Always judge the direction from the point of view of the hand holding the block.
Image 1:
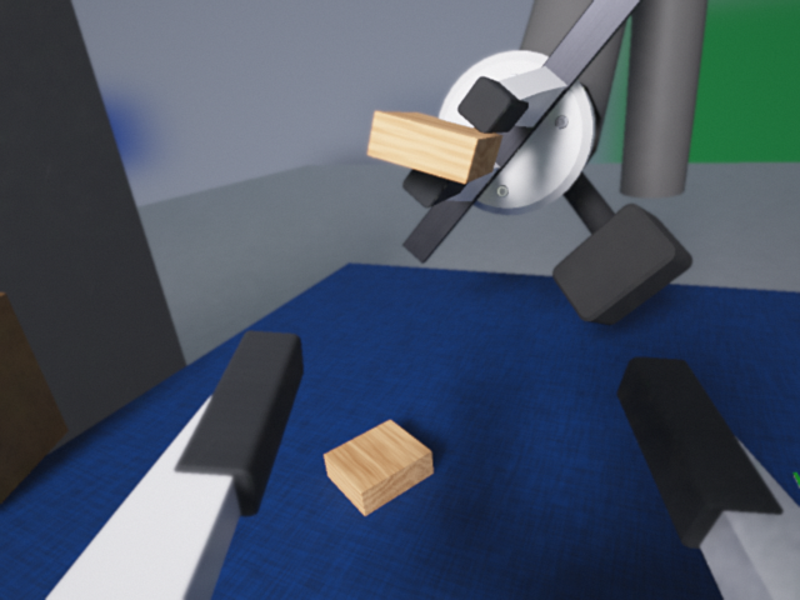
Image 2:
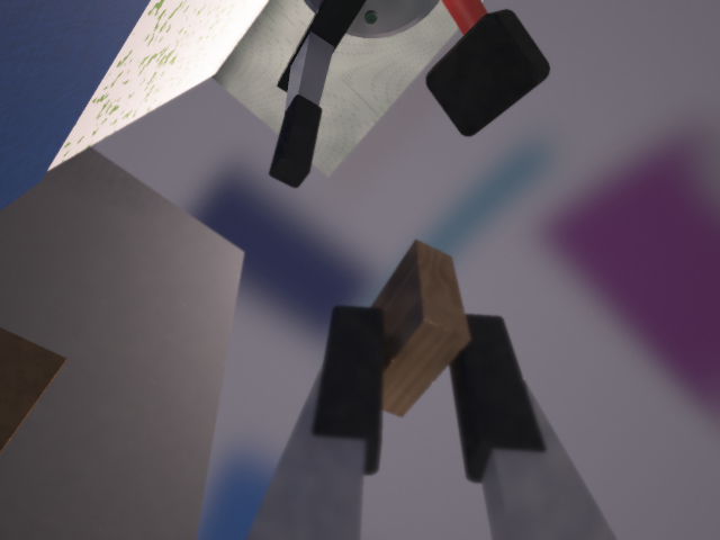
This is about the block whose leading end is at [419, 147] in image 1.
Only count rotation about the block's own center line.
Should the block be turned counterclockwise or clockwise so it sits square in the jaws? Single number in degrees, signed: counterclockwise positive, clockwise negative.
24.4
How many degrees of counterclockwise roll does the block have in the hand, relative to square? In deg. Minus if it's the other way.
-24.4
